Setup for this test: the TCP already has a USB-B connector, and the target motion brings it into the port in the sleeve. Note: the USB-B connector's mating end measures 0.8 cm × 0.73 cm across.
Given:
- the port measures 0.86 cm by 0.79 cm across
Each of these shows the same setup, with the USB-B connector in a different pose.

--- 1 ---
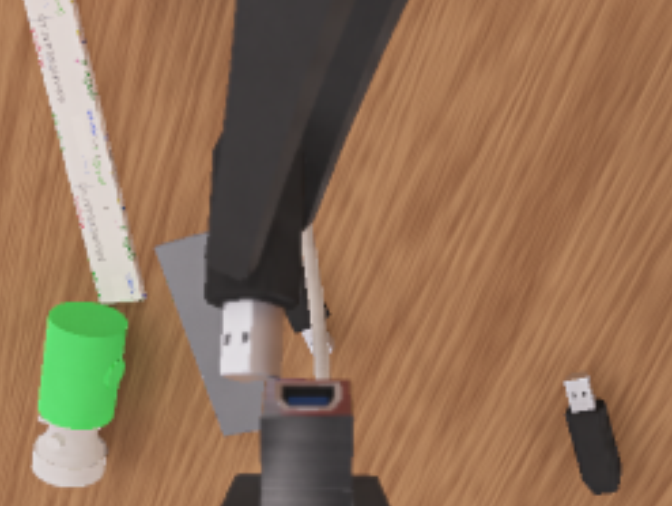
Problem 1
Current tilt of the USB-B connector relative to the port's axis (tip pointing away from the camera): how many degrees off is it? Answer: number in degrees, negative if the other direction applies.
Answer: -34
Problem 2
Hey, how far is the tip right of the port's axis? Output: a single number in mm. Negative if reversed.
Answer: -9.6
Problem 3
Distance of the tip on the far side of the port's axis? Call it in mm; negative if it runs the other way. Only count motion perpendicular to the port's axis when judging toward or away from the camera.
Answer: +0.8

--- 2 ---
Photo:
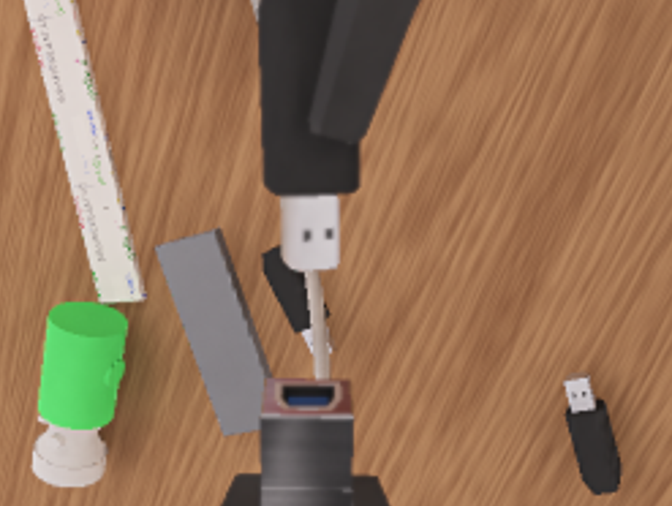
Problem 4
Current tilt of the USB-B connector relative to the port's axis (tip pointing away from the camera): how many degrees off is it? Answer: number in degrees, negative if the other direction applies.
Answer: -3
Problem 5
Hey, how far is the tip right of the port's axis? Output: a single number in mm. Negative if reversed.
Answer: +0.4
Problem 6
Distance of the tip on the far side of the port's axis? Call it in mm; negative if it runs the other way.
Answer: +3.6

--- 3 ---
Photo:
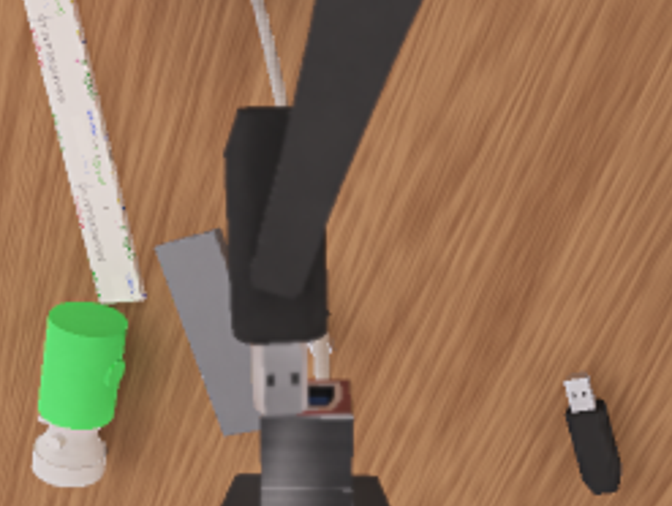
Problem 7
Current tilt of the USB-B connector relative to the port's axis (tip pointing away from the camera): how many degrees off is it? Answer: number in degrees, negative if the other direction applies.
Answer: -4
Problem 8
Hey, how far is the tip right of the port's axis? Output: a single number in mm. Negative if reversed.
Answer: -4.1
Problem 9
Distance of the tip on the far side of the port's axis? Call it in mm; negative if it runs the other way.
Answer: -9.5

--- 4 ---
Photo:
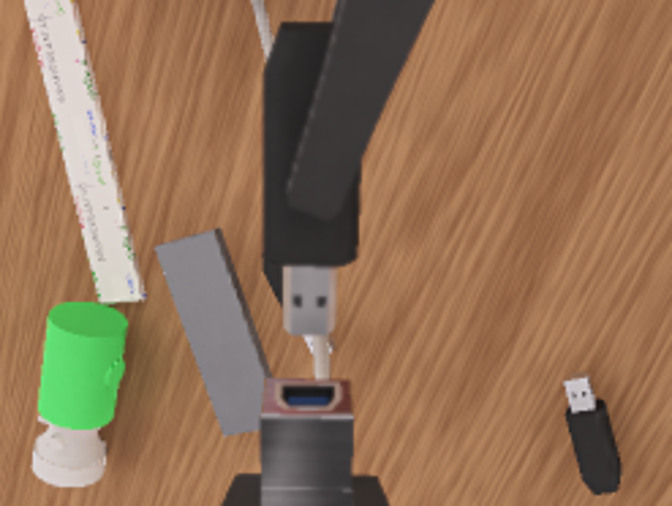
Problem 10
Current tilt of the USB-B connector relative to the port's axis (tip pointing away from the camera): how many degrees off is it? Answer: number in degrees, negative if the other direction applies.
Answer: +3
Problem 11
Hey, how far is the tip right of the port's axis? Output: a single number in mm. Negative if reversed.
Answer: 0.0
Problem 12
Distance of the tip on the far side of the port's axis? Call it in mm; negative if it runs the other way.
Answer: -4.0

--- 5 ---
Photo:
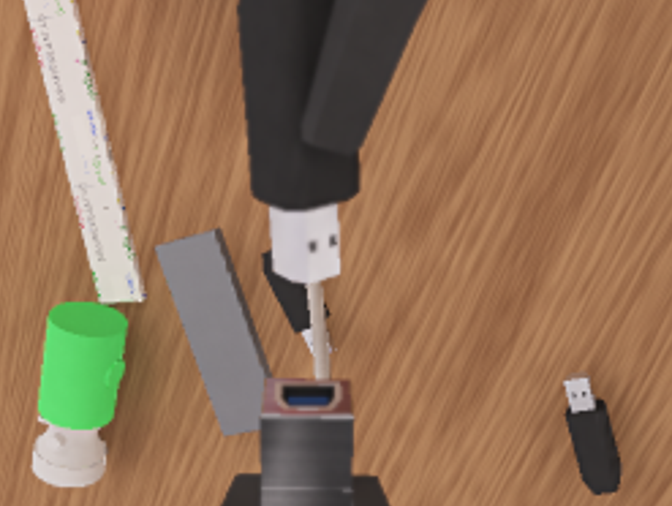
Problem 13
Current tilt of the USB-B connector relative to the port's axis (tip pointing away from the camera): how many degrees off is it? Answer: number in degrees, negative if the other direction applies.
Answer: +4
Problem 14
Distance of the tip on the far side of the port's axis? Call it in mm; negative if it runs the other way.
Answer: -5.1

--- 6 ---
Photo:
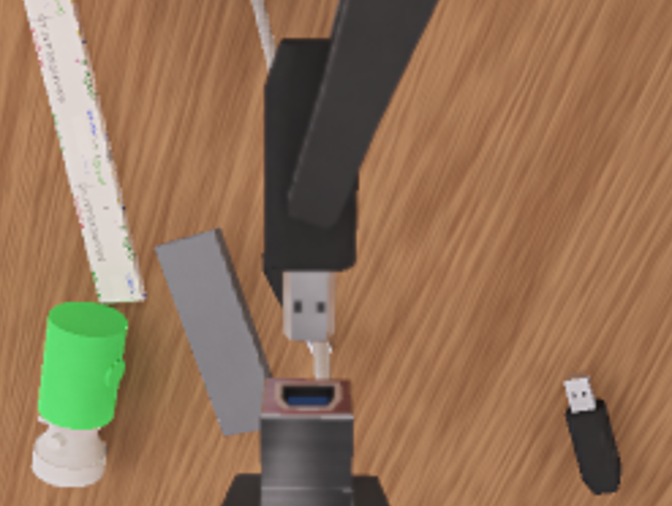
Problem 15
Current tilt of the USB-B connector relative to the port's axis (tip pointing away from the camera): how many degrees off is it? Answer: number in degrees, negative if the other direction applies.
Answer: 0
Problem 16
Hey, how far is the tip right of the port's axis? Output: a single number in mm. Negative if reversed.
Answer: 0.0
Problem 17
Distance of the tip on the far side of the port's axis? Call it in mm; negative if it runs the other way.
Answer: 0.0

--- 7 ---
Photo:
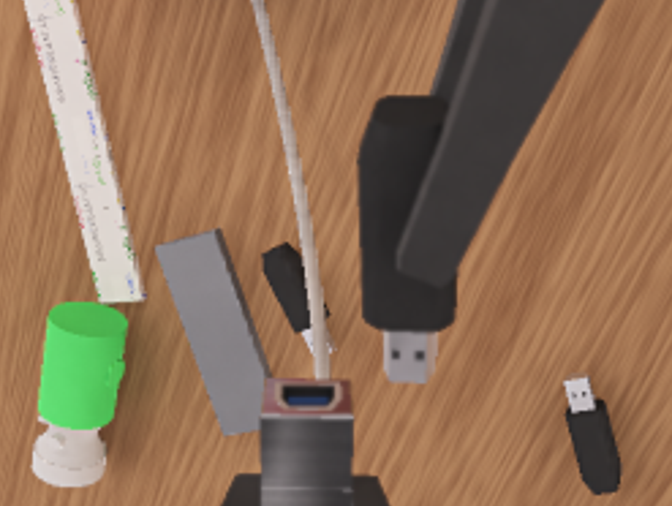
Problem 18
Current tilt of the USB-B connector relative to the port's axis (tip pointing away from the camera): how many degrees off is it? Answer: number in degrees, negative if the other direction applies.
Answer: +17
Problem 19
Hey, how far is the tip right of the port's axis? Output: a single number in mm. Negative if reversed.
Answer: +15.9
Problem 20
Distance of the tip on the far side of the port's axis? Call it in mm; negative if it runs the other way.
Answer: -2.0

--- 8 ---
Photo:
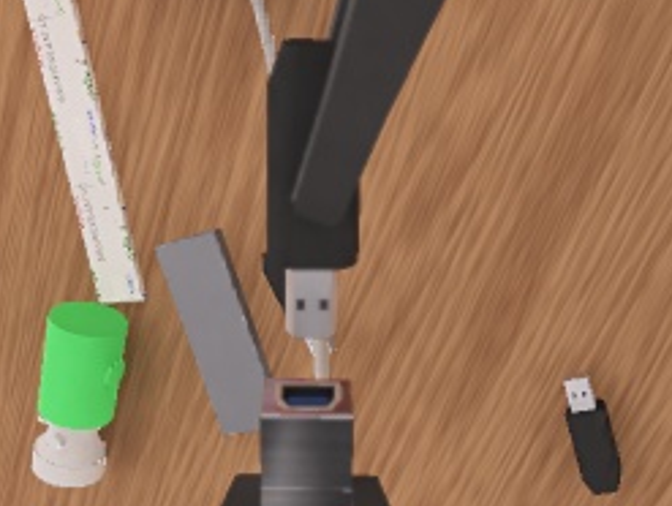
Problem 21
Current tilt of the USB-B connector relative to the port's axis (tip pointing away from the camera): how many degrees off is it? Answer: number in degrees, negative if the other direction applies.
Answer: 0
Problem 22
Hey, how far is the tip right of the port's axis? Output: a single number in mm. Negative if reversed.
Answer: +0.3
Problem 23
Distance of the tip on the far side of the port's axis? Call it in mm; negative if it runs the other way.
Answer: +1.7
